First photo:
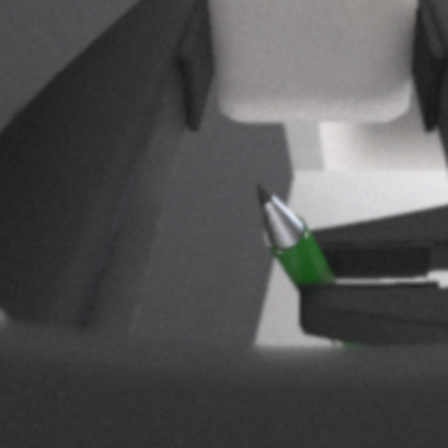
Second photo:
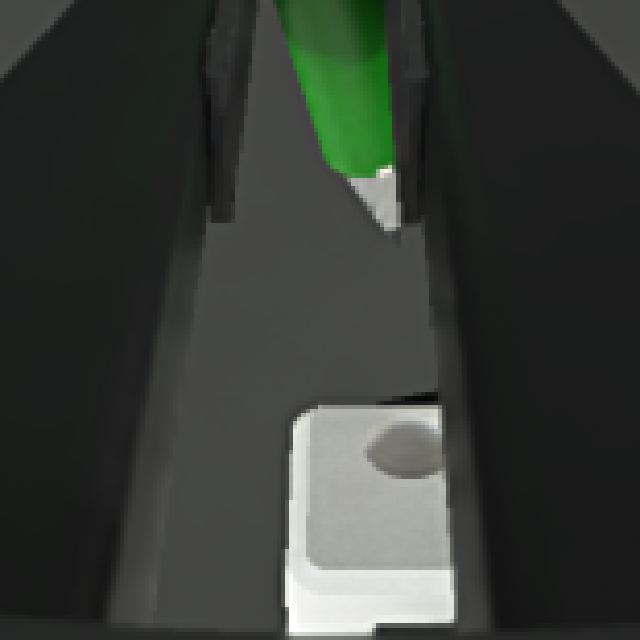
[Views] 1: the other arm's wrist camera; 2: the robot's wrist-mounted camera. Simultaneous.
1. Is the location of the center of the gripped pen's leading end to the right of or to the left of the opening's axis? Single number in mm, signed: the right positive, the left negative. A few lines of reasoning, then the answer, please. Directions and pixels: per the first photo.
Leading end at [258, 185], opening at [277, 71]
Gap along the axis ≈ 29.5 mm
Pushed straight in, it lands at [252, 65]
Its miss has a component of 25.4 px to the left
Scale that way ≈ 5.38 px/mm
Offset = 25.4 / 5.38 = 4.7 mm
So: -4.7
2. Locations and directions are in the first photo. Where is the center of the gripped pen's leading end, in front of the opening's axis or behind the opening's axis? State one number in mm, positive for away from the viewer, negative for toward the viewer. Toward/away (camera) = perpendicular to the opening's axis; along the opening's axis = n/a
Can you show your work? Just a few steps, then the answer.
The first photo: leading end at [258, 185], opening at [277, 71]
The second photo: leading end at [399, 242], opening at [409, 446]
Let g be the gap along the axis, d the offset away from the first photo's camera, and s the offset to the right in the first photo
s ≈ -4.7 mm
In the first photo it looks 24.1 mm out along the axis: 0.87 g - 0.5 d - 0.01 s = 24.1
In the second photo it looks -2.9 mm across the axis (right is positive): -1.0 d = -2.9
Solving: g = 29.3 mm, d = 2.9 mm
So: +2.9
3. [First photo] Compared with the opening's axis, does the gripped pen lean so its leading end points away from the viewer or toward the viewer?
Toward
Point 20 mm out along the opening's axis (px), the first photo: [280, 158]
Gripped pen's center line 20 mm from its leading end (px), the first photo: [287, 235]
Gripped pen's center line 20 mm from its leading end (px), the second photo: [367, 131]
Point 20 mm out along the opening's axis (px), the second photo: [417, 331]
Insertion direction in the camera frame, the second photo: [0.00, 0.89, 0.45]
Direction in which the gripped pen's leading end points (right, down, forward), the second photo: [0.22, 0.72, 0.66]
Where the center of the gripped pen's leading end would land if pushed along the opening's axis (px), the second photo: [388, 418]
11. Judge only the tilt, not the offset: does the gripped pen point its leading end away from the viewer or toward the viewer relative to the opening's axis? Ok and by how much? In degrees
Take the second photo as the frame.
17° away
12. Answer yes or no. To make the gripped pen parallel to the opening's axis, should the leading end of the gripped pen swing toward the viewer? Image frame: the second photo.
Yes
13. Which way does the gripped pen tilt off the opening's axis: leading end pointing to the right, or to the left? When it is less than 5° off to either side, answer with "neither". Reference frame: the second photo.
Right
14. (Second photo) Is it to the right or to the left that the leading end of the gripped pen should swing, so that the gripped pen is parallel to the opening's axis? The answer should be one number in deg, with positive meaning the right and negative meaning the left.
-11
